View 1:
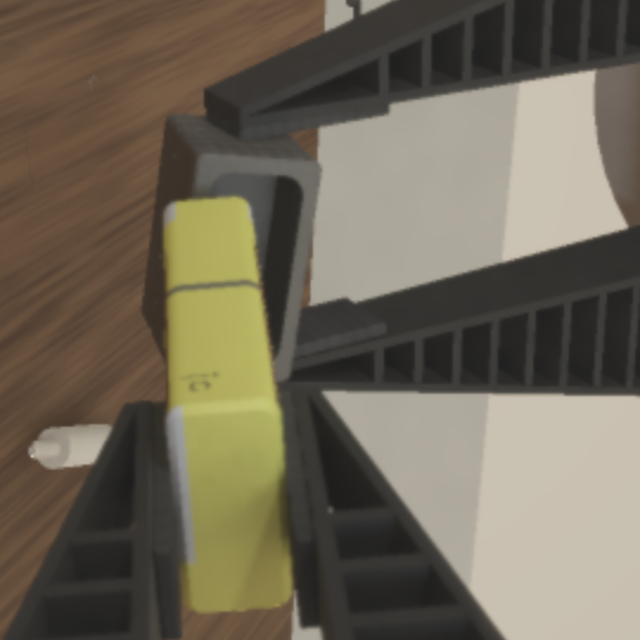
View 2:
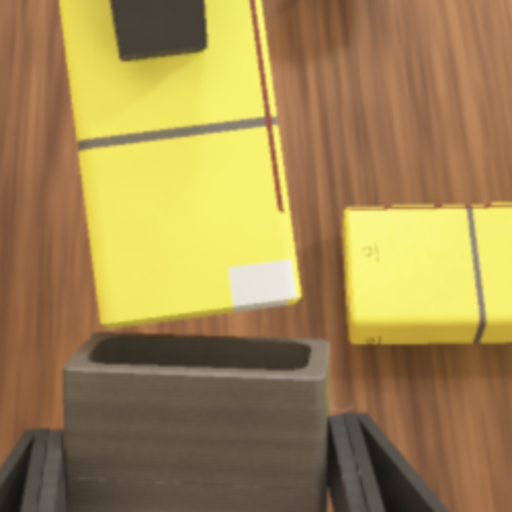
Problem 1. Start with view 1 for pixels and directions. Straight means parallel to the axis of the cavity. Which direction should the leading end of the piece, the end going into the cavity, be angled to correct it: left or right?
left
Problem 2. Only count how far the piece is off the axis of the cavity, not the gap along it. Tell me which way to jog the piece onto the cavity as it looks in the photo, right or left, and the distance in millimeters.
Right, 6.2 millimeters
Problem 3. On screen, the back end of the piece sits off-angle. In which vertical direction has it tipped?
Down
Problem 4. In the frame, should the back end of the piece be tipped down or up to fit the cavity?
up
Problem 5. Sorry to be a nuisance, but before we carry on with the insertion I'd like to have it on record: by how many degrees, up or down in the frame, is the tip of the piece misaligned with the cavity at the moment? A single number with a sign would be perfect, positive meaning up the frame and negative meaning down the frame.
+7°
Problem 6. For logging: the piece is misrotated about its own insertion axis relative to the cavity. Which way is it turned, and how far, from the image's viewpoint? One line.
counterclockwise 13 degrees
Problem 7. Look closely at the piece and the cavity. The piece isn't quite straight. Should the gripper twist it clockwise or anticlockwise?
clockwise
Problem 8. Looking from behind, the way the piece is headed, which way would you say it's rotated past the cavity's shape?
Counterclockwise.
